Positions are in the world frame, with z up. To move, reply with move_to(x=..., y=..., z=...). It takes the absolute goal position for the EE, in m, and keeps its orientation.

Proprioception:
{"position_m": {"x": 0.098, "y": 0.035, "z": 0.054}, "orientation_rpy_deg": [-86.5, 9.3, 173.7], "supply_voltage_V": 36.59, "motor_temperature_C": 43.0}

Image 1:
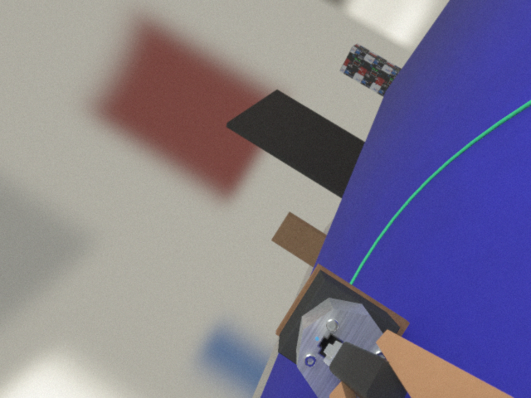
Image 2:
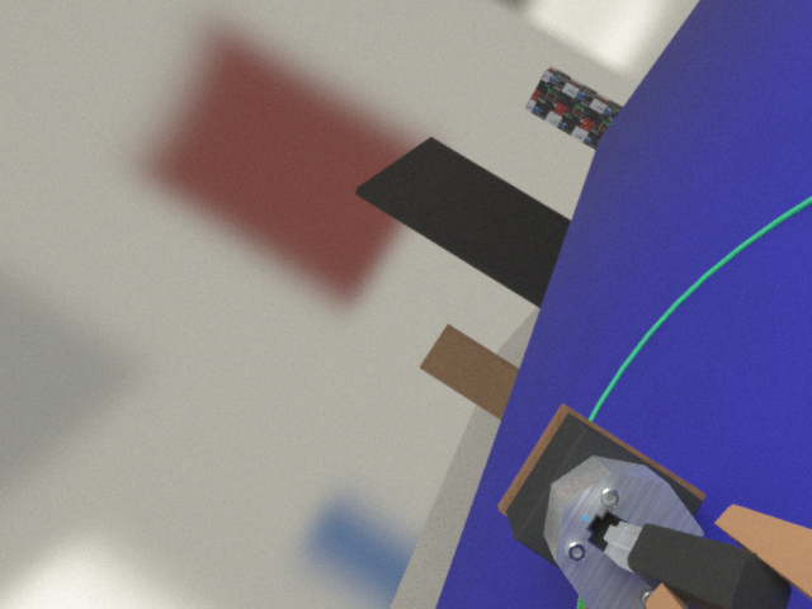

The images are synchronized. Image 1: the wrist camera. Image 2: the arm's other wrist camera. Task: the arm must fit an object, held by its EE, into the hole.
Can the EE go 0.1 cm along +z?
move_to(x=0.098, y=0.035, z=0.055)
